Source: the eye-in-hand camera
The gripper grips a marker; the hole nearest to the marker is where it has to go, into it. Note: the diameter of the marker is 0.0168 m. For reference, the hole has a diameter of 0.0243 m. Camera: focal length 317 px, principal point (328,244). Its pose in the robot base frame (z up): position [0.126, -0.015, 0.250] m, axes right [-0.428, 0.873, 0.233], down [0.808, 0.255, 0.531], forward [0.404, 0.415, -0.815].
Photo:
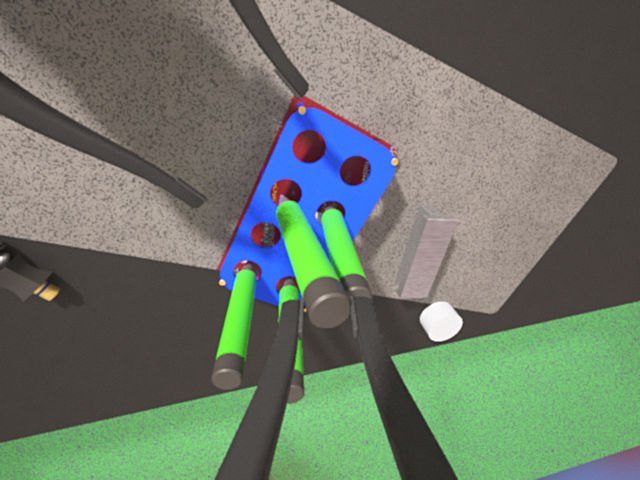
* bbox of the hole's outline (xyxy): [269, 178, 302, 209]
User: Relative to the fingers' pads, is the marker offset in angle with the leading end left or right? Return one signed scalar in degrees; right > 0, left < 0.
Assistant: -14
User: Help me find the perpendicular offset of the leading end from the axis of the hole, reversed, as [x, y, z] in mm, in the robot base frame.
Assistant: [0.5, 3.8, 0.5]
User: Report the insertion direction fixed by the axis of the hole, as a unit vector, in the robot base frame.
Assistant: [0.01, 0.14, -0.99]
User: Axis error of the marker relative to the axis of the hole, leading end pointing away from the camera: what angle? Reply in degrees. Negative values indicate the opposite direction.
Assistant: 1
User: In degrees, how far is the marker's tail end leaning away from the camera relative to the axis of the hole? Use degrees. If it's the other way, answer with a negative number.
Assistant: -1
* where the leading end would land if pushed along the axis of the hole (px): (281,191)
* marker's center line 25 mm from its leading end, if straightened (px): (280,209)
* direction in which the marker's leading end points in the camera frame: [-0.27, -0.46, 0.85]
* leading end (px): (281,195)
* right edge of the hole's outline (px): (302,195)
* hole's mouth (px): (286,194)
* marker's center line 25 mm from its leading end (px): (286,208)
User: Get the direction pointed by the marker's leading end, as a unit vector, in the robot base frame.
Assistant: [0.08, 0.00, -1.00]
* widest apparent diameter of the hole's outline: 32 px
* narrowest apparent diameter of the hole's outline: 30 px
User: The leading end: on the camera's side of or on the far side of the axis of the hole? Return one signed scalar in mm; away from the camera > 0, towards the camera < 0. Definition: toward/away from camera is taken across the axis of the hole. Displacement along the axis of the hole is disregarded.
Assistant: -1.8
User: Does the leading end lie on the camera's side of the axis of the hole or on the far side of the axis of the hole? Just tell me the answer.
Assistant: camera's side
